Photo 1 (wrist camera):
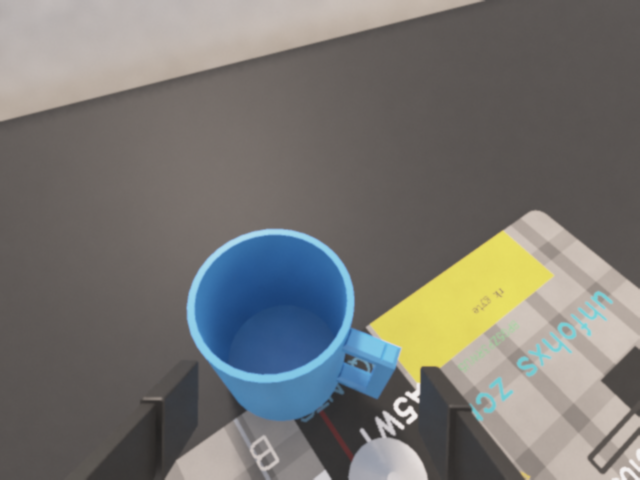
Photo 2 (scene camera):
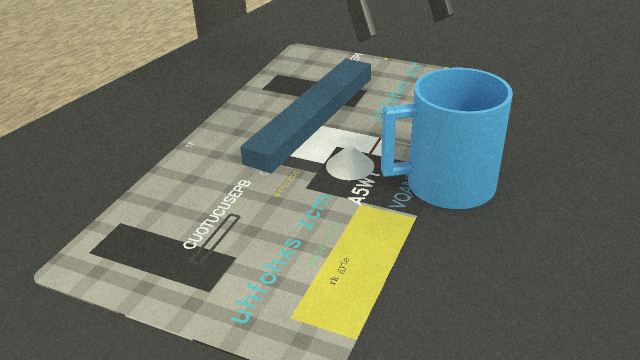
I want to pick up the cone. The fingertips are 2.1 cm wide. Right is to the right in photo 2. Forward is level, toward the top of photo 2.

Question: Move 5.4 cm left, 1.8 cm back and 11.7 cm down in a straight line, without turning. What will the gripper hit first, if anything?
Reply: Nothing
